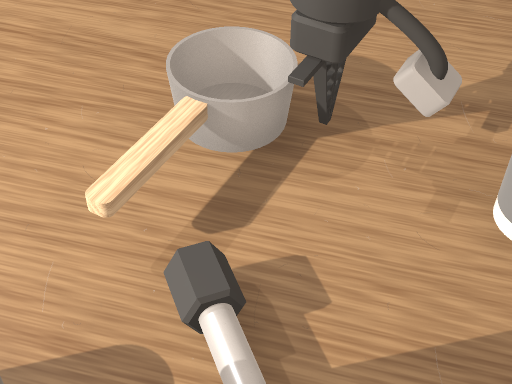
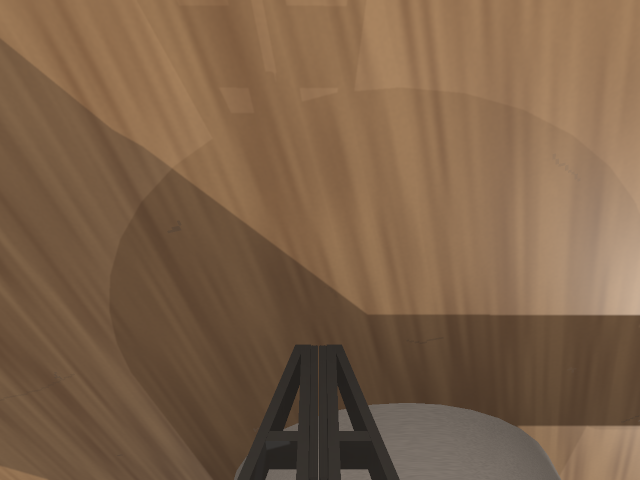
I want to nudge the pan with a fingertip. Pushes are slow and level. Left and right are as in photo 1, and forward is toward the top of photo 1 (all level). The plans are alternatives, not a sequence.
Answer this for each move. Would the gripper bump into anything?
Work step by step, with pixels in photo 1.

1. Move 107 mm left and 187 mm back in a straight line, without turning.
Path of the gripper's tip: [324, 120] to [188, 290]
Height above the table: 12 mm to 12 mm
After 175 mm, a finger hits the dumbbell at [219, 253].
Answer: Yes

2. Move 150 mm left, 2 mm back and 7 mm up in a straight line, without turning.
Path of the gripper's tip: [324, 120] to [152, 114]
Height above the table: 12 mm to 19 mm
After 25 mm, a finger hits the pan at [291, 68].
Answer: Yes

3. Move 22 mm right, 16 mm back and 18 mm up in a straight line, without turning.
Path of the gripper's tip: [324, 120] to [353, 117]
Height above the table: 12 mm to 30 mm
Nothing is in the way.
Answer: No

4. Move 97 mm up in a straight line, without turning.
Path of the gripper's tip: [324, 120] to [334, 23]
Height above the table: 12 mm to 109 mm
Nothing is in the way.
Answer: No

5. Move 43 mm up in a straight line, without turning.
Path of the gripper's tip: [324, 120] to [328, 81]
Height above the table: 12 mm to 55 mm
Nothing is in the way.
Answer: No
